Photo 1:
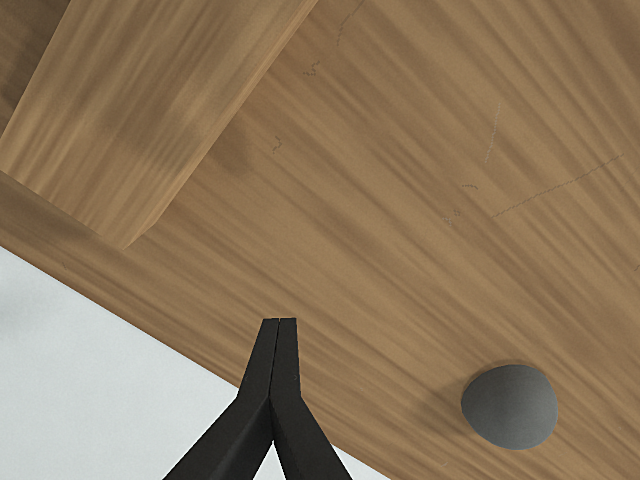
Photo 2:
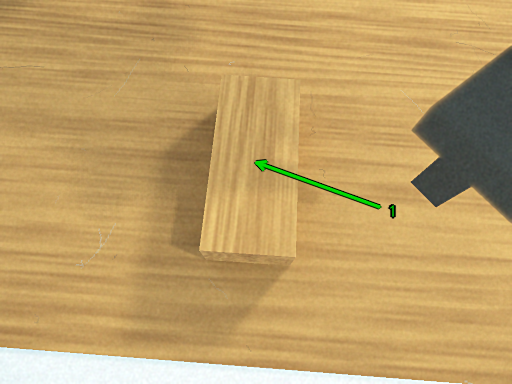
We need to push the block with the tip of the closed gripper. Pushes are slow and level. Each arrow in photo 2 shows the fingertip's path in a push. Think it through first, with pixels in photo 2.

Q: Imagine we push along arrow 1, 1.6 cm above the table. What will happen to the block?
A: Center of mass: (254, 167)
Path: (379, 206) to (256, 162)
Looking along the push, its line passes 0.2 cm right of the center of mass.
That leaves almost no lever to turn it.
Answer: It slides along with almost no turn.
